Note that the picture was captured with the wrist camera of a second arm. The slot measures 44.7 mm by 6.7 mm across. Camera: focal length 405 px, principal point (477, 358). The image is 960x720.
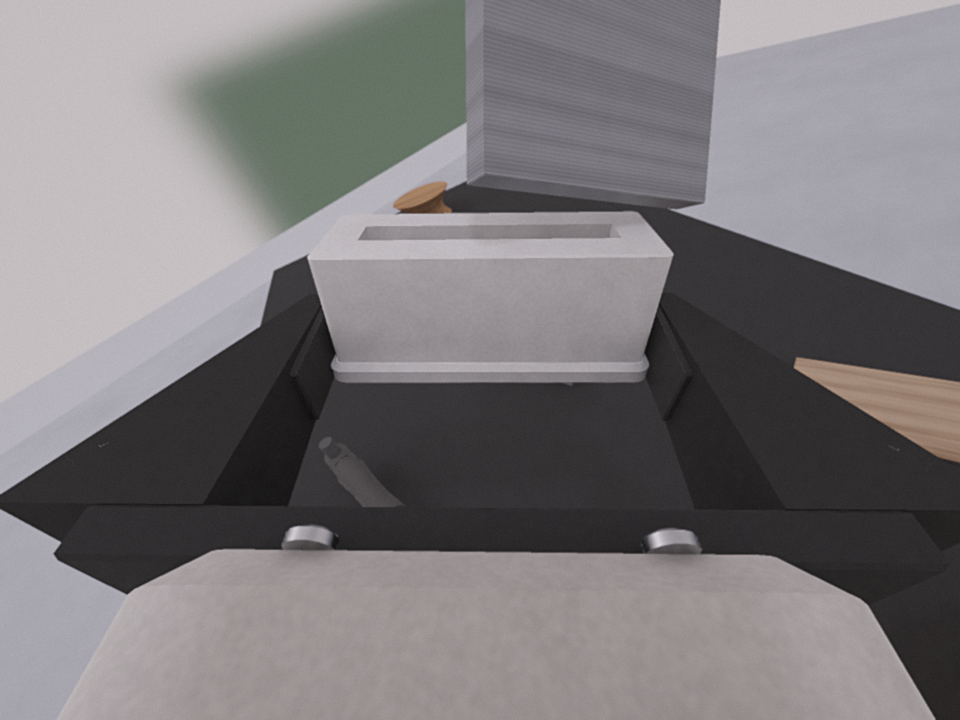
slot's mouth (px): (488, 231)
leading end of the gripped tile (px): (597, 195)
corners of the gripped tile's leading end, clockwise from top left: (466, 185), (483, 174), (704, 203), (676, 209)
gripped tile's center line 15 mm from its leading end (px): (601, 96)
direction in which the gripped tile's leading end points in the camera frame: [0.00, 0.99, 0.15]
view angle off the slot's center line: 69°
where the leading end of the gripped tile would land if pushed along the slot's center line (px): (591, 231)
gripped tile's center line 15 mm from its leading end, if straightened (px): (614, 85)
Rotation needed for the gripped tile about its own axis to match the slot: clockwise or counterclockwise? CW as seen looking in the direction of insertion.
clockwise
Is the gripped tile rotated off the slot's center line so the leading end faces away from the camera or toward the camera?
toward
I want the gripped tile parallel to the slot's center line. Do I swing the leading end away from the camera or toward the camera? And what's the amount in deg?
29° away
